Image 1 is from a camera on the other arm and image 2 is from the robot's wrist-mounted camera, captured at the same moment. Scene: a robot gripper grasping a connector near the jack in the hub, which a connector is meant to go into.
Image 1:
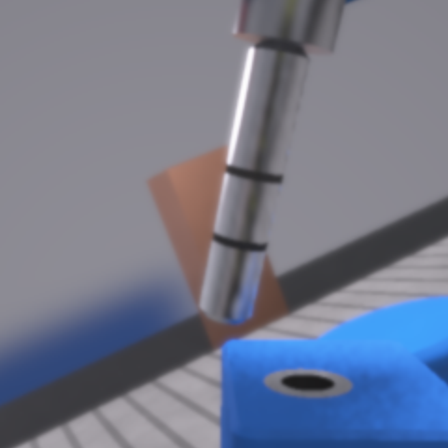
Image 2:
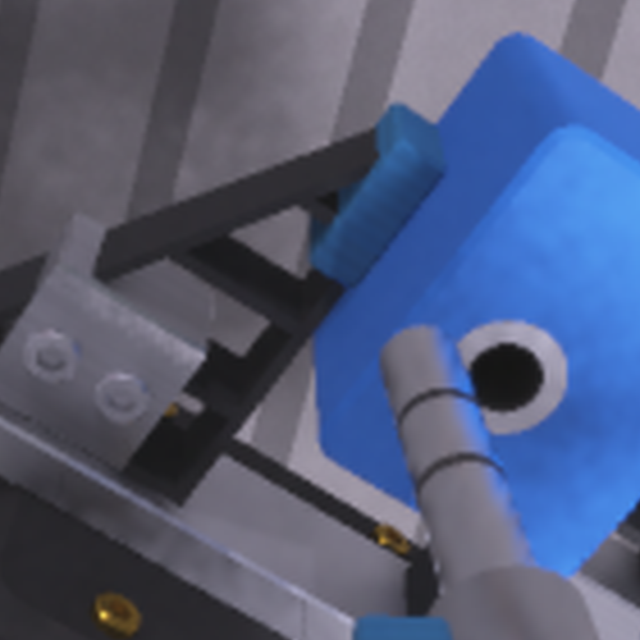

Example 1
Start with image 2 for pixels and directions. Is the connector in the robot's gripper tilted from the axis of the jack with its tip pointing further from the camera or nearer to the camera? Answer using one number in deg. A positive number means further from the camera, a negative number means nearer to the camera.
-11
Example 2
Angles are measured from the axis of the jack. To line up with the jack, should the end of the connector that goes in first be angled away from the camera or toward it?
away
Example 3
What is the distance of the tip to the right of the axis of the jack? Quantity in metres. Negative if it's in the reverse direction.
-0.0063
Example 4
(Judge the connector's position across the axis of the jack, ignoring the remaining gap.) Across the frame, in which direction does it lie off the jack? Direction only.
left
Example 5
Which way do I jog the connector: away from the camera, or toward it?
away
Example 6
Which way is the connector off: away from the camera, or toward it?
toward
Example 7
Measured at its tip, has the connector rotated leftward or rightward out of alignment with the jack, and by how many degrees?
Leftward, 3°
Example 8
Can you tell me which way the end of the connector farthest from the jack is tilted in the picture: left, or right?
Right
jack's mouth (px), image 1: (307, 382)
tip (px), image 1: (223, 317)
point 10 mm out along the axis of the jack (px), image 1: (311, 302)
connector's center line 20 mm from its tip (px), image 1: (260, 145)
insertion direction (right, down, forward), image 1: [0.00, 0.96, 0.29]
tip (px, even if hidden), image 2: (416, 352)
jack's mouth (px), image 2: (504, 378)
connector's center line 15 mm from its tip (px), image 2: (455, 474)
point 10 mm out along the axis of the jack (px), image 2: (521, 434)
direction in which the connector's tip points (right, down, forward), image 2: [-0.08, -0.56, 0.82]
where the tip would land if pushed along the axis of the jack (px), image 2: (408, 310)
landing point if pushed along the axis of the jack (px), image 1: (222, 381)
